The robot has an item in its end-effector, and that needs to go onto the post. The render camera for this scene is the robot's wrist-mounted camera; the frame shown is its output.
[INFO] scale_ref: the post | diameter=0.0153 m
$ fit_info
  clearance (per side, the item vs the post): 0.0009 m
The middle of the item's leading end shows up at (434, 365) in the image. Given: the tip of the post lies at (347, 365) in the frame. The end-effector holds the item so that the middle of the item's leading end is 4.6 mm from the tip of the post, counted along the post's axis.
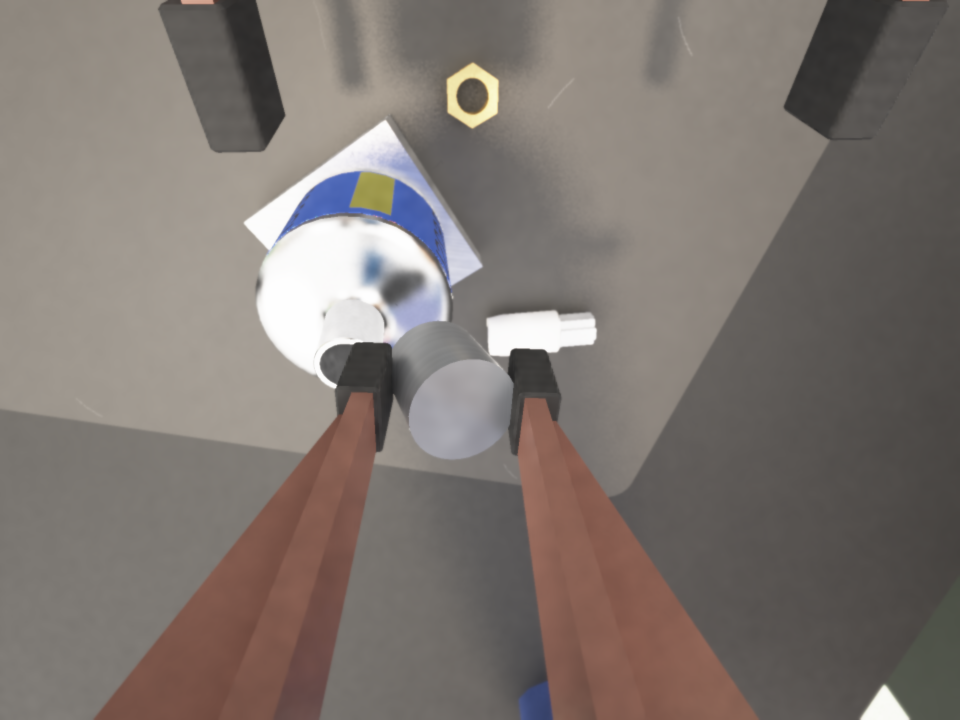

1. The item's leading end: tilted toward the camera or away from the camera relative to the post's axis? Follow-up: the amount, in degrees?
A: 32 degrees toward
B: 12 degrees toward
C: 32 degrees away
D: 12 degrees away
D
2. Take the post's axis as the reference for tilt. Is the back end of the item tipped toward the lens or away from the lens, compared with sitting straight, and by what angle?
Toward the lens, 12°
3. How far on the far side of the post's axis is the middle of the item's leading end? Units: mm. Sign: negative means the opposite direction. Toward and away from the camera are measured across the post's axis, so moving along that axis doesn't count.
-5.0
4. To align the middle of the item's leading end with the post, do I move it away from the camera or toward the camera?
away
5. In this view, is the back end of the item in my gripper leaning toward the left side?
No
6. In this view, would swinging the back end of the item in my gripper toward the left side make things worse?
No
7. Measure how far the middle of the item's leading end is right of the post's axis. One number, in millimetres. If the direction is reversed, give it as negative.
19.7
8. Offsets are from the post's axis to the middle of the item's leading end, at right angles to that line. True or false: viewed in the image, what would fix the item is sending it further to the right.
False
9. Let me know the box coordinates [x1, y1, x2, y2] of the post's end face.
[313, 338, 380, 391]
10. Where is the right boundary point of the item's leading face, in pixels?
(478, 364)
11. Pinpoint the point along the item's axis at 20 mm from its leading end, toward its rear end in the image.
(462, 407)
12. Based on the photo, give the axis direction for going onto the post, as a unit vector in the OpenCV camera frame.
[-0.11, -0.57, 0.81]
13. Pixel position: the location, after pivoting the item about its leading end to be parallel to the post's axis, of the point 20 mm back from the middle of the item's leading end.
(437, 425)
